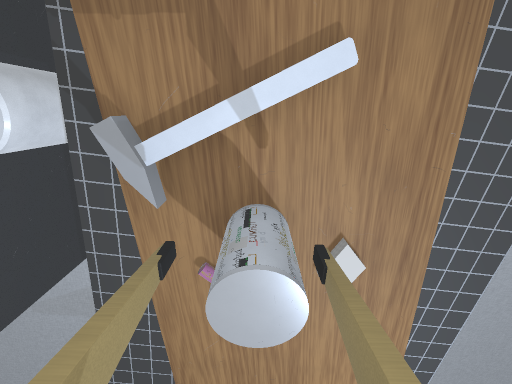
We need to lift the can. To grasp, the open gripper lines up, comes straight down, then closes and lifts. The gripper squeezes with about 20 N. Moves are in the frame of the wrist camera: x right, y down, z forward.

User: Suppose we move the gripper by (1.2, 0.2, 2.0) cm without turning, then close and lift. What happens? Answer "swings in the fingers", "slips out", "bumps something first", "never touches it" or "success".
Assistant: slips out
